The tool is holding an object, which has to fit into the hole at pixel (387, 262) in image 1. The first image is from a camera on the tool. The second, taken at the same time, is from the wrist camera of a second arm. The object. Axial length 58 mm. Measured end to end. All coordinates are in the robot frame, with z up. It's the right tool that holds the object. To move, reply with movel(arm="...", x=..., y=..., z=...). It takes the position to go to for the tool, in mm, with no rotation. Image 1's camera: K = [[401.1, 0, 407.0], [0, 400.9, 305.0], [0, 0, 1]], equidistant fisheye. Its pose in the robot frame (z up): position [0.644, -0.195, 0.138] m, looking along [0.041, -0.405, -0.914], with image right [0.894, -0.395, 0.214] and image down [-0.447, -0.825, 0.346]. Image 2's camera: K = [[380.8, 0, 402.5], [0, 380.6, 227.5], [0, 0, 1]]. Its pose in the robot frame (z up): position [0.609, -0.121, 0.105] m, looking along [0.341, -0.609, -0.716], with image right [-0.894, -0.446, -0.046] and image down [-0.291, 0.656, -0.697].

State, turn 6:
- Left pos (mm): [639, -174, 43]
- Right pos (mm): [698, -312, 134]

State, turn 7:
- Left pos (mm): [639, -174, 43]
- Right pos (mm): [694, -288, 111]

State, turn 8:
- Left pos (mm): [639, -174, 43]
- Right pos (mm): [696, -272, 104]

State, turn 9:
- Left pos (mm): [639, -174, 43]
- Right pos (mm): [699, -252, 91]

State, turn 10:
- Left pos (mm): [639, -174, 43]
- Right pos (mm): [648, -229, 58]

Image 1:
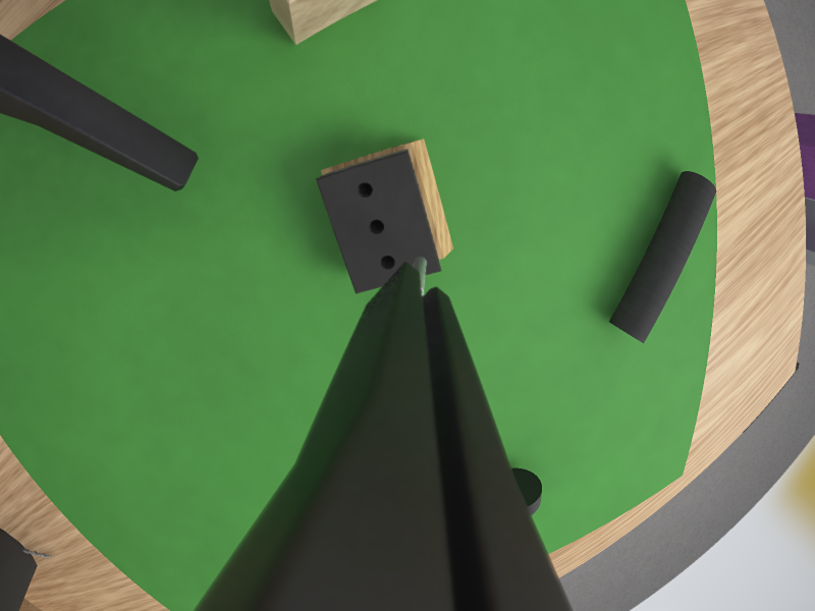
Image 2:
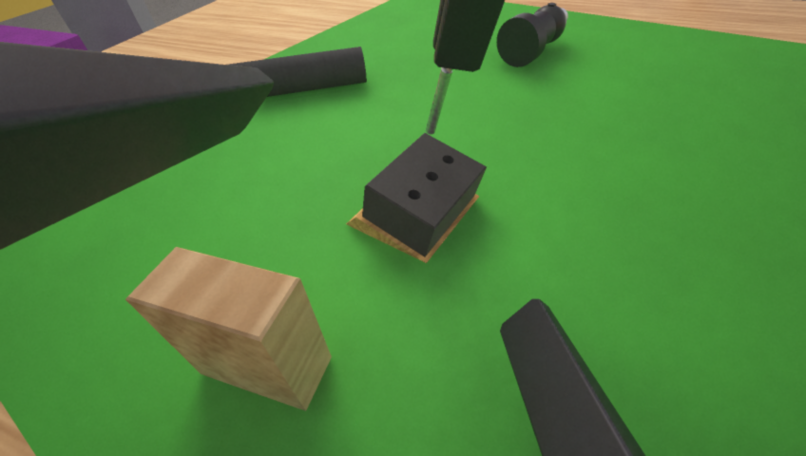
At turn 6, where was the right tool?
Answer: [698, -312, 134]

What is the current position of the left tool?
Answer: [639, -174, 43]

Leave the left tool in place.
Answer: movel(arm="left", x=639, y=-174, z=43)
